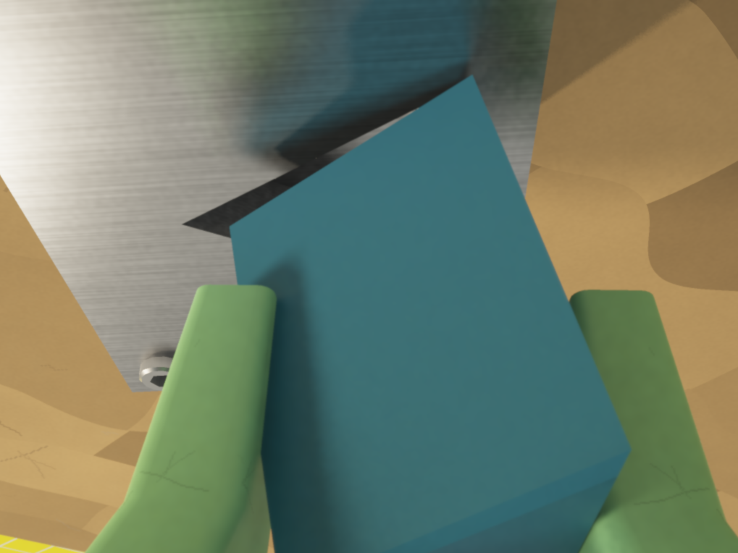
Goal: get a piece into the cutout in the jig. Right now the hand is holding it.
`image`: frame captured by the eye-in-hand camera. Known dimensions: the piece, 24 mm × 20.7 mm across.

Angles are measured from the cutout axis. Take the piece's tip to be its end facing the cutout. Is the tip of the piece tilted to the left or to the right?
The tip is tilted to the left.

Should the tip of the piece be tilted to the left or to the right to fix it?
The tip should be tilted to the right.

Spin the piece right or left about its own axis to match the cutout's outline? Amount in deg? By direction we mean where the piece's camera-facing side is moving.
0 deg

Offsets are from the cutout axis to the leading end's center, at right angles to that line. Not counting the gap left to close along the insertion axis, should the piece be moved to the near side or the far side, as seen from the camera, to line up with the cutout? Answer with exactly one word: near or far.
far

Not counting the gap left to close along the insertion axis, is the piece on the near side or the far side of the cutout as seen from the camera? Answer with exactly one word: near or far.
near
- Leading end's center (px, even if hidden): (385, 189)
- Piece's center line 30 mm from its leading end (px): (482, 521)
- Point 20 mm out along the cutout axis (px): (350, 410)
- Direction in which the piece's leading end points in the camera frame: [-0.20, -0.79, 0.58]
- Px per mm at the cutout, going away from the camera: 7.0
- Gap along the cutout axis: 1 mm
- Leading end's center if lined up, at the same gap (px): (347, 226)
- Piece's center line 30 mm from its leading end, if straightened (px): (404, 530)
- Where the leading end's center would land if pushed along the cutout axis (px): (385, 178)
